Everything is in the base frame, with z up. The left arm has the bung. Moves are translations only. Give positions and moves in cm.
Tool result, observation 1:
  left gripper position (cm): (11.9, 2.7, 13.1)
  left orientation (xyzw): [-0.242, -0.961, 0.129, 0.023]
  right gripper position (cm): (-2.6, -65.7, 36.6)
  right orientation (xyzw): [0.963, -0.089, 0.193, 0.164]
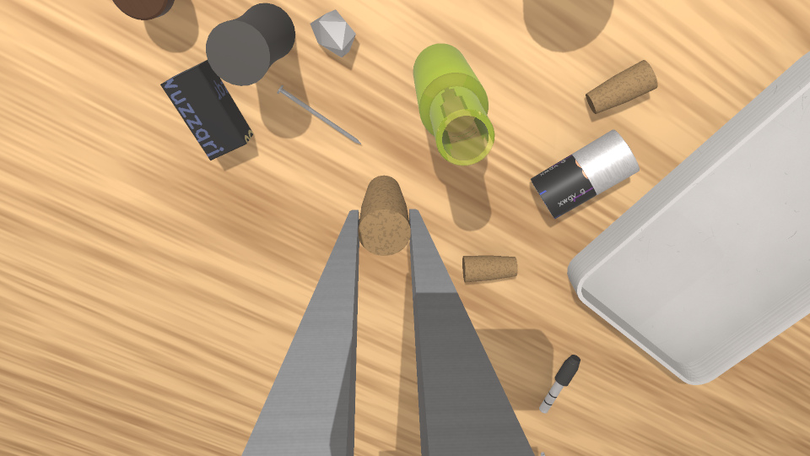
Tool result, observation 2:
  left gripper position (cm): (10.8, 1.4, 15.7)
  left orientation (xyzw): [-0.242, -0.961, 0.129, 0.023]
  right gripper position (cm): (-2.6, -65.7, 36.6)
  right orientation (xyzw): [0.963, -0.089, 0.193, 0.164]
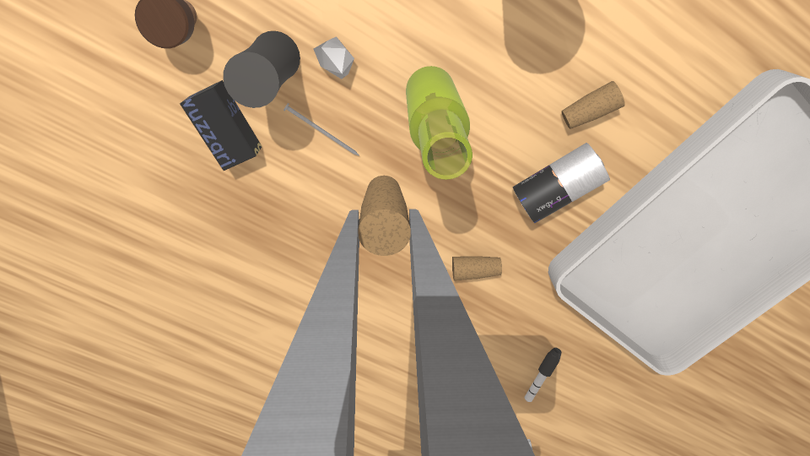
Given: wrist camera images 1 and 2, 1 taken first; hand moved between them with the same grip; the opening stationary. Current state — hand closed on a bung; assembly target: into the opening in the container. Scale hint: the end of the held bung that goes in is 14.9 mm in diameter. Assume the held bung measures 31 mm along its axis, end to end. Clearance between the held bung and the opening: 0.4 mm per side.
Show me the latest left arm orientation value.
[-0.242, -0.961, 0.129, 0.023]
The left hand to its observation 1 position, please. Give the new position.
(11.9, 2.7, 13.1)
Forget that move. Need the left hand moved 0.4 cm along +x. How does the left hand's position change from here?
(0.4, 0.0, 0.0)
